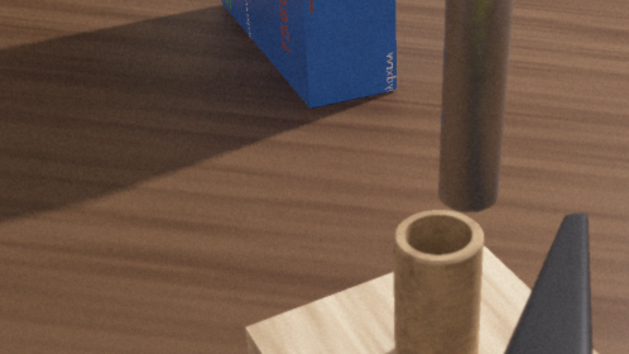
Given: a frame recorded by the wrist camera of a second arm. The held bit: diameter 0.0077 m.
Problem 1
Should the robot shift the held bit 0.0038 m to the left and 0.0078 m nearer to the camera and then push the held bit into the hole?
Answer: No. That move goes the wrong way. Swing the held bit's top 2.2 degrees further from the camera, pivoting on its leading end. Move the held bit 0.0038 m to the left and 0.0078 m further from the camera. Then slide it straight in.
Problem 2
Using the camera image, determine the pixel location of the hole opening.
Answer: (438, 234)
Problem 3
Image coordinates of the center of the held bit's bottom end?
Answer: (468, 198)
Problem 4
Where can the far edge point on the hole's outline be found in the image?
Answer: (439, 214)
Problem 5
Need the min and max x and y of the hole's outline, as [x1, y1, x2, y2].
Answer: [404, 214, 472, 255]
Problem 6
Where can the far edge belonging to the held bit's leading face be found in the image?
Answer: (468, 184)
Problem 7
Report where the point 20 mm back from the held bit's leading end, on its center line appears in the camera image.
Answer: (476, 60)
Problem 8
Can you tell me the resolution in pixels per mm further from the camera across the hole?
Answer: 4.2
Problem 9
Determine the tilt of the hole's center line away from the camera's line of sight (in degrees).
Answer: 53.6 degrees
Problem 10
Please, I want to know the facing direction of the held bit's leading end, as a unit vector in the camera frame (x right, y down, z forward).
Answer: [-0.09, 0.85, 0.52]
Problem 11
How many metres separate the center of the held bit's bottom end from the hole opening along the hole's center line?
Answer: 0.0114 m
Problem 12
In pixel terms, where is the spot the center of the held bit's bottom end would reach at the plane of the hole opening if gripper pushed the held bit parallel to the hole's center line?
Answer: (465, 269)
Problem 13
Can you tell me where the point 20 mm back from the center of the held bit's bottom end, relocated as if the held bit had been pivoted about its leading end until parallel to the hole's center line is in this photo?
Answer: (472, 57)
